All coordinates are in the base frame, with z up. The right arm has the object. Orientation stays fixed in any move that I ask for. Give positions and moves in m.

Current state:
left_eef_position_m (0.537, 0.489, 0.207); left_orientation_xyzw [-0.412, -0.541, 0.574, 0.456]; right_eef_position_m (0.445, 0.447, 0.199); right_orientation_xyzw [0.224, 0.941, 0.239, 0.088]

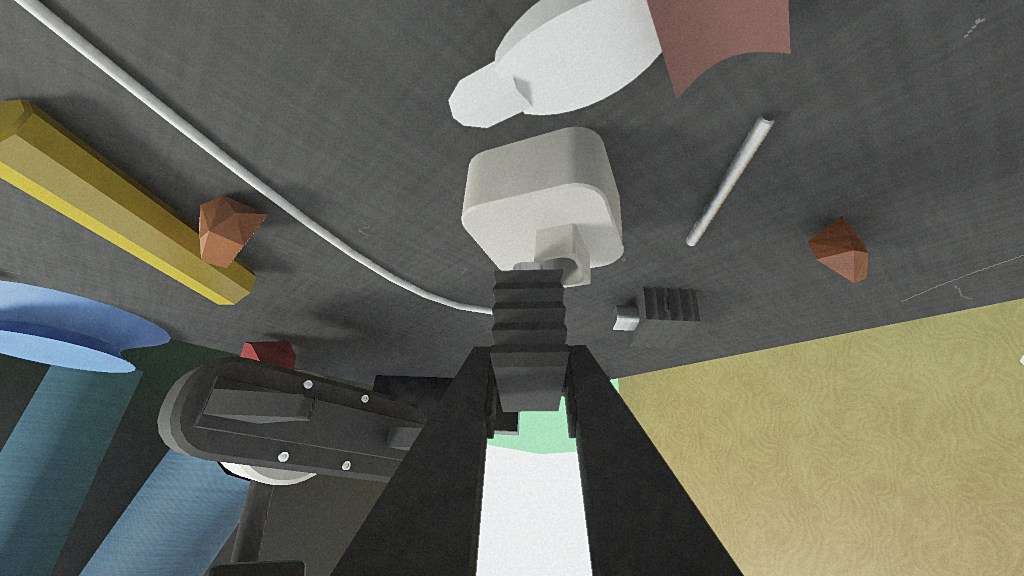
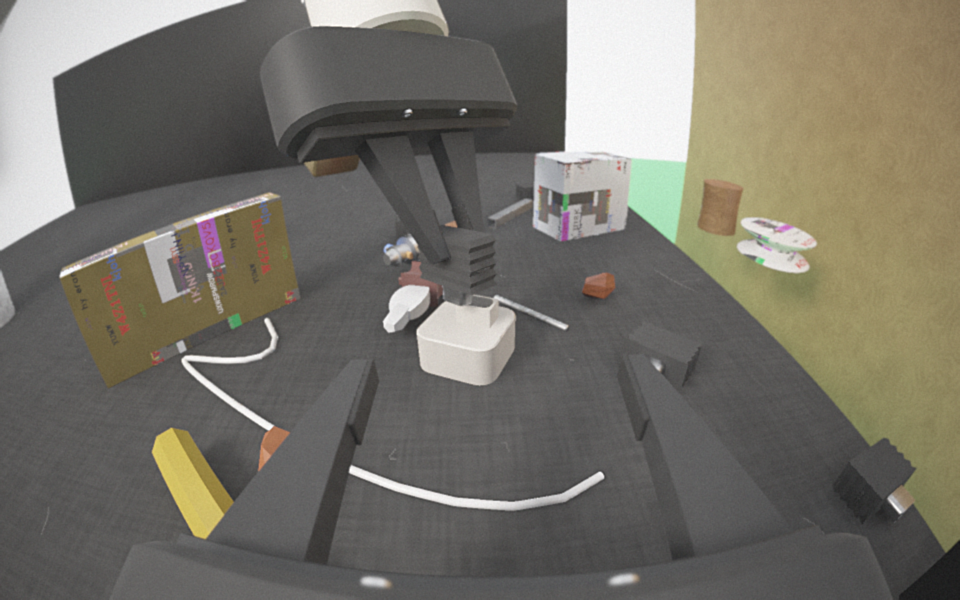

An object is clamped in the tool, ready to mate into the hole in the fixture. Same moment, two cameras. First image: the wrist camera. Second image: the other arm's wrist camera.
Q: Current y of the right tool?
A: 0.447
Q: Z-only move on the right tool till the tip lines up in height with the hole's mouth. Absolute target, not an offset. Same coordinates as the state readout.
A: (0.445, 0.447, 0.195)
